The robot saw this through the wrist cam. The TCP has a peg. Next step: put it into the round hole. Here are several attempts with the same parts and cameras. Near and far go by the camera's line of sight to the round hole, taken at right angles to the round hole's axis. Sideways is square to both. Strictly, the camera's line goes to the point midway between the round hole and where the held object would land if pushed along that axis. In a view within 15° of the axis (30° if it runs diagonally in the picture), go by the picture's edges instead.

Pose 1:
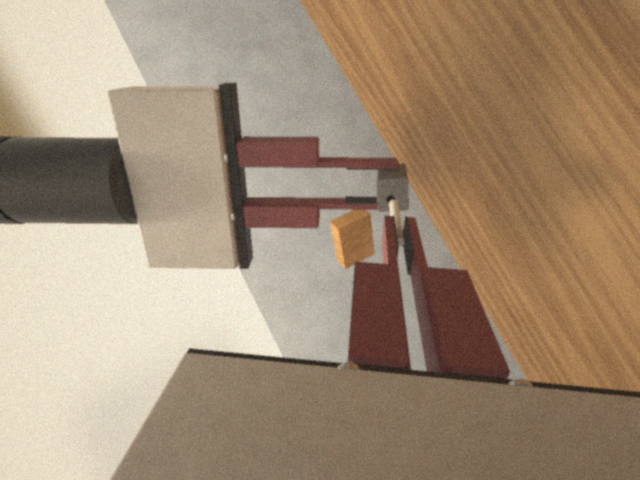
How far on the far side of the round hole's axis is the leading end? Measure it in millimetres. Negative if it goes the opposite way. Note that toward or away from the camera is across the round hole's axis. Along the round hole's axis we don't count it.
-2.0
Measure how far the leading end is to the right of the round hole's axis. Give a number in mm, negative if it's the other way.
1.5
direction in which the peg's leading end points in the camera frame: [0.10, -0.46, 0.88]

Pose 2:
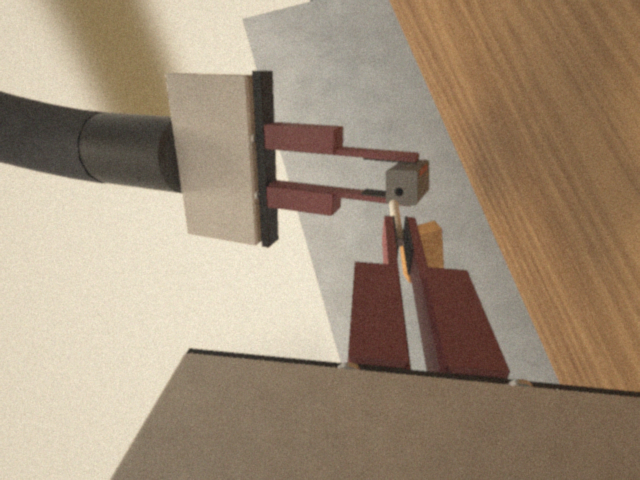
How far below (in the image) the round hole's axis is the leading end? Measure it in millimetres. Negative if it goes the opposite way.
4.1
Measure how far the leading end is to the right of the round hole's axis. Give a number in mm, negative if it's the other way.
-0.3
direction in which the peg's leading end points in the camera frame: [0.10, -0.46, 0.88]

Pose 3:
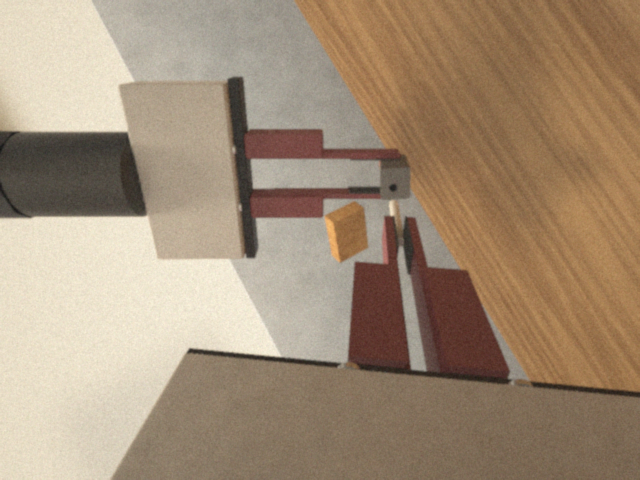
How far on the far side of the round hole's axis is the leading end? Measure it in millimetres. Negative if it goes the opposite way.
-0.3
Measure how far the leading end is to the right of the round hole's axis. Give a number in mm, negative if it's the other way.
-1.0
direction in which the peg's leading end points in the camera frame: [0.10, -0.46, 0.88]

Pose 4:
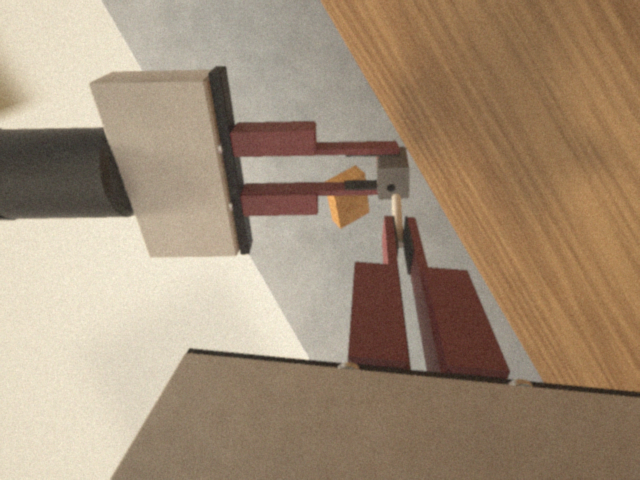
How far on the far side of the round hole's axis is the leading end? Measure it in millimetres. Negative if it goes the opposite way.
-0.6
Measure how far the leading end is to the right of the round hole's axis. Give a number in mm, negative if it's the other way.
2.2
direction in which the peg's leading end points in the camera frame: [0.13, -0.55, 0.83]

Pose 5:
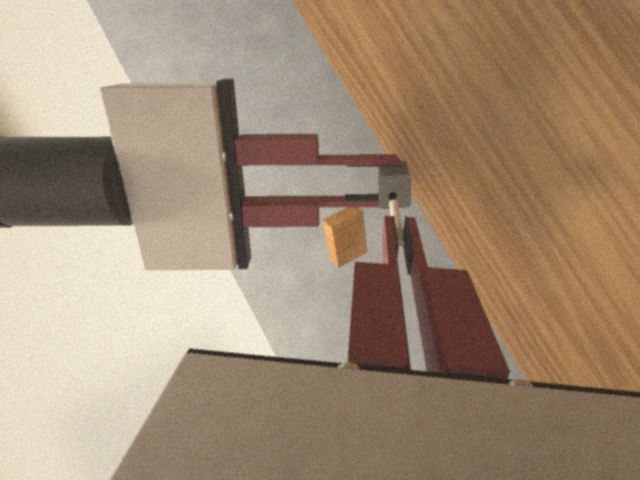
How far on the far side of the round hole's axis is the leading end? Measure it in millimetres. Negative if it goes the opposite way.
0.0
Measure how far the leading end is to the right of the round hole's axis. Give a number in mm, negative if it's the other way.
0.0
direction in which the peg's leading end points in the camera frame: [0.10, -0.46, 0.88]

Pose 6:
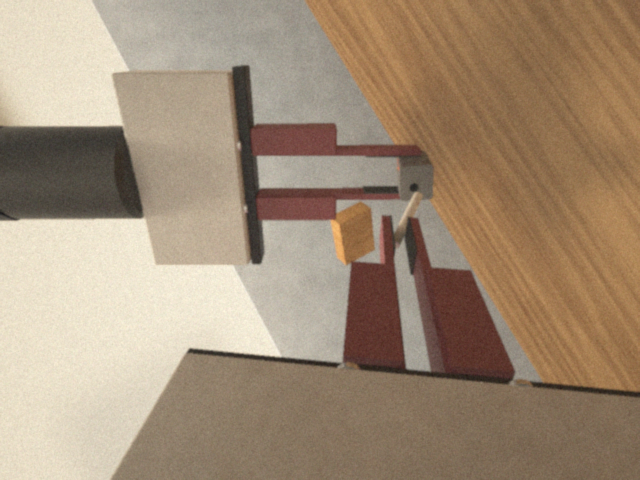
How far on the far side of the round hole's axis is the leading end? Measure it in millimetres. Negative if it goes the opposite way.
1.6
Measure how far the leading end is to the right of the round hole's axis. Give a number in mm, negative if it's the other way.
0.7
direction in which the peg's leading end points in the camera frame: [0.40, -0.56, 0.72]

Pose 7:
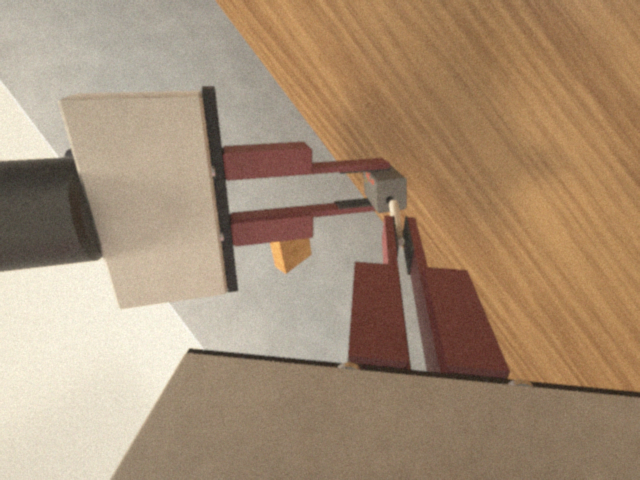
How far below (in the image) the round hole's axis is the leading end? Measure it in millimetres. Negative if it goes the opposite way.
-2.2
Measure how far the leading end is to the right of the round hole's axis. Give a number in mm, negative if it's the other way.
-1.6
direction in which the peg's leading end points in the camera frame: [0.10, -0.46, 0.88]

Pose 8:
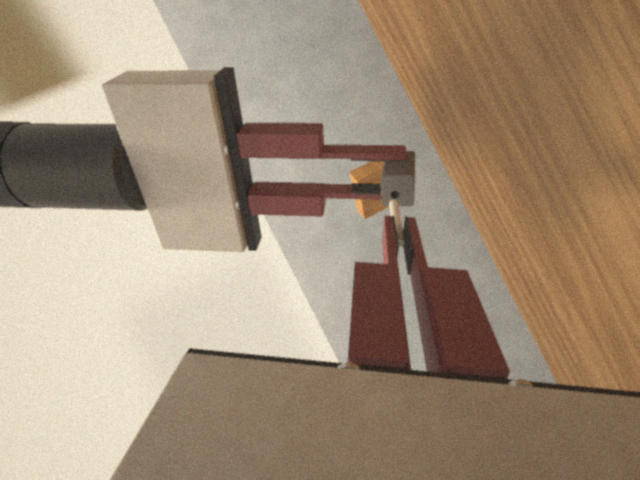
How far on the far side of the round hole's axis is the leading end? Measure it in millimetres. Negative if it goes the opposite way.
1.1
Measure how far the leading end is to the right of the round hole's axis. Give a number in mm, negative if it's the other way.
-0.1
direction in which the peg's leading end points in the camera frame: [0.10, -0.46, 0.88]
